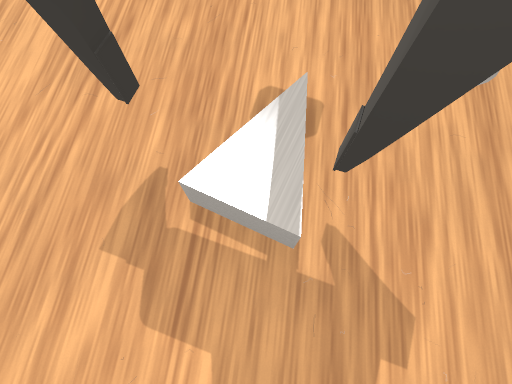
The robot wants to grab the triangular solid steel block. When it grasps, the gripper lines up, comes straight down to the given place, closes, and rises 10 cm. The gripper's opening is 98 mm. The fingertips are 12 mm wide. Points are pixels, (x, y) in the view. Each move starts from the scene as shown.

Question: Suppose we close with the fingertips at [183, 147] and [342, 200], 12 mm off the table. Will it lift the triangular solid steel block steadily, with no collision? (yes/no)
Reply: yes

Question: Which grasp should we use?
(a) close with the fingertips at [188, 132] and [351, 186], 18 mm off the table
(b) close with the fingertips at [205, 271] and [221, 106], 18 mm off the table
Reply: (a)

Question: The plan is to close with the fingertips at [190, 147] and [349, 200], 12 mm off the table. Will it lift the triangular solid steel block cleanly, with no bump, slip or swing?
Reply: Yes

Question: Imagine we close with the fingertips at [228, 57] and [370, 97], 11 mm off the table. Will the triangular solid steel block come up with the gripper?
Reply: No.

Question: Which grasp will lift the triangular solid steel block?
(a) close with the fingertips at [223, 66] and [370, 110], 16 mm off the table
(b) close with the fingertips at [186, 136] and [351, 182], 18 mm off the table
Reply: (b)

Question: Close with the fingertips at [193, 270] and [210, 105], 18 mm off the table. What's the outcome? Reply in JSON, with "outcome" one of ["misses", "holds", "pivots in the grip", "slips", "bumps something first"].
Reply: {"outcome": "slips"}

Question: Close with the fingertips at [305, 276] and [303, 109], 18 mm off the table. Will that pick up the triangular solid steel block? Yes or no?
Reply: No

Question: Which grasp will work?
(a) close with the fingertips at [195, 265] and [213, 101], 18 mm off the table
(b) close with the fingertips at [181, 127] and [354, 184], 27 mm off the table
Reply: (b)

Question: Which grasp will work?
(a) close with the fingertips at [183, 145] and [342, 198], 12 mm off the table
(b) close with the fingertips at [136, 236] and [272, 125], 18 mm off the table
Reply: (a)
